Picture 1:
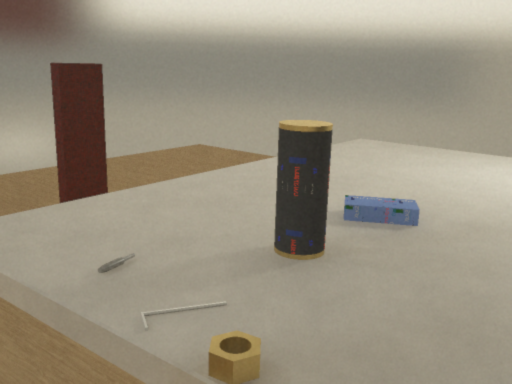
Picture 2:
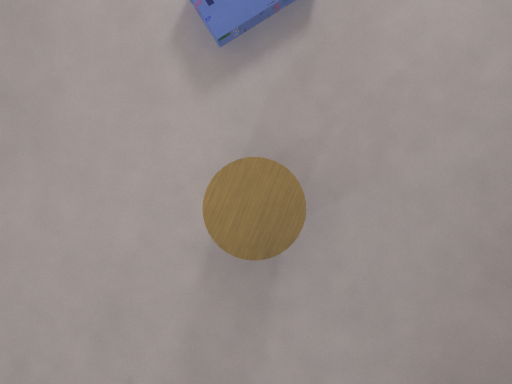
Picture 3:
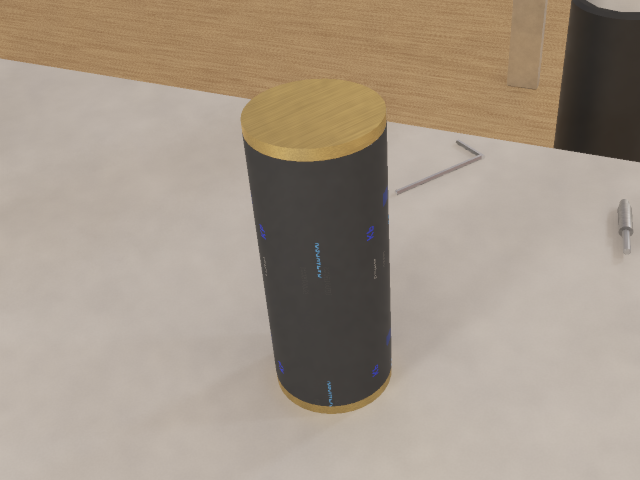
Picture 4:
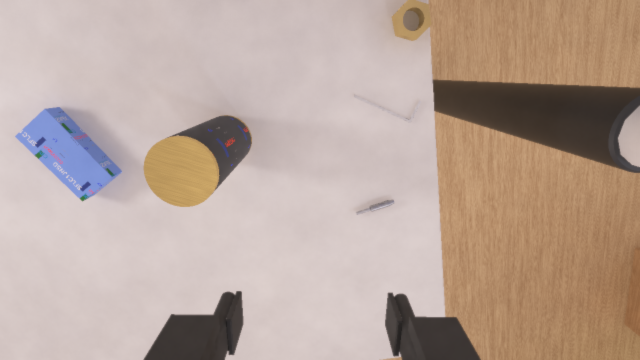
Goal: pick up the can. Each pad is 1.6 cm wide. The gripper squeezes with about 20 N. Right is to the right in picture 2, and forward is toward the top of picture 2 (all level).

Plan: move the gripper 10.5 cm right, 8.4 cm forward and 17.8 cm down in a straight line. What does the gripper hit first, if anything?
Nothing
